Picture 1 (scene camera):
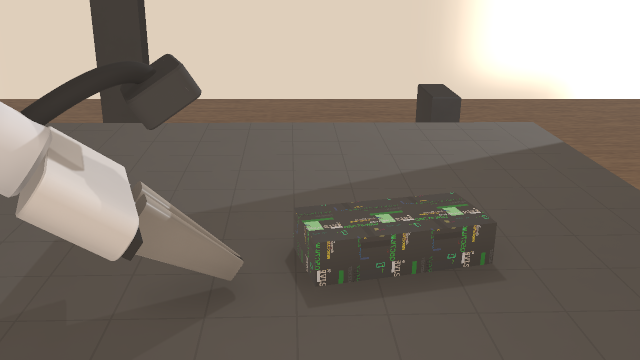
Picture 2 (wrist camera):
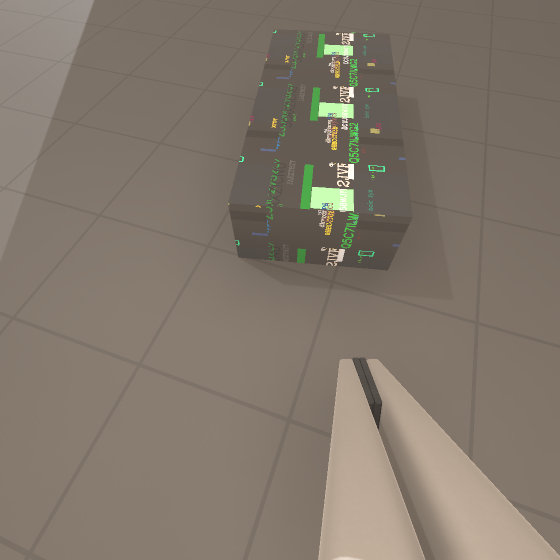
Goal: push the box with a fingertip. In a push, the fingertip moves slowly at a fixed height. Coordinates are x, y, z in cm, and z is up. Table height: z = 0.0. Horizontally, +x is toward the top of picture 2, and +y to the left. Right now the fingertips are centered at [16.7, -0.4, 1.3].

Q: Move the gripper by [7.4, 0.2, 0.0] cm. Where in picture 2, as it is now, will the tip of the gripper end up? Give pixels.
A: [332, 211]

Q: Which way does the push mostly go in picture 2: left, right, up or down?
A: up

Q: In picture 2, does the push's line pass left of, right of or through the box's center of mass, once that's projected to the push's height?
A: Through it

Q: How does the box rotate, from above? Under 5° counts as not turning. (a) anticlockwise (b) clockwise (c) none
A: c
